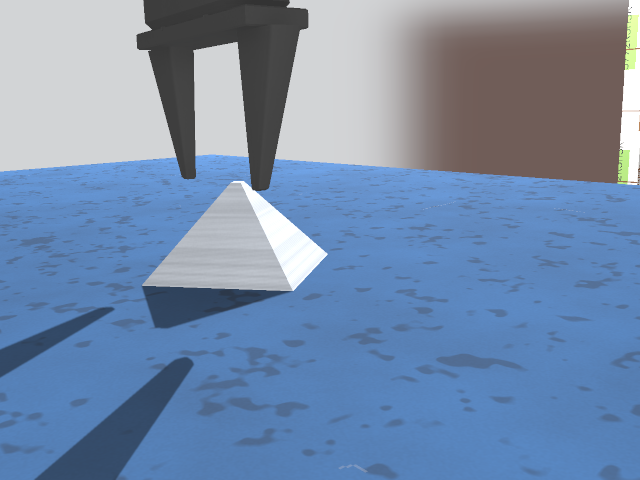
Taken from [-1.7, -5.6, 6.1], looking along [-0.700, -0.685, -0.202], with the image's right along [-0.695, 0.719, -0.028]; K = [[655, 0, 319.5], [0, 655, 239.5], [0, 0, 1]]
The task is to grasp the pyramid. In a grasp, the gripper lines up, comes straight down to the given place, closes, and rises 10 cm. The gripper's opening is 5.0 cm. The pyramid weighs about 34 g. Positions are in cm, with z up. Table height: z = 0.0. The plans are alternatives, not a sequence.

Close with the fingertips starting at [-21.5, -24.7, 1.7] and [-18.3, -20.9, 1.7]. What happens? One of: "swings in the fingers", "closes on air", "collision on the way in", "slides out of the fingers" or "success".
closes on air

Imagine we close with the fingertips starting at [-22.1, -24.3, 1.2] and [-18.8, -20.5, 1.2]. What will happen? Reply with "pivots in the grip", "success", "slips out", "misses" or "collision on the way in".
misses
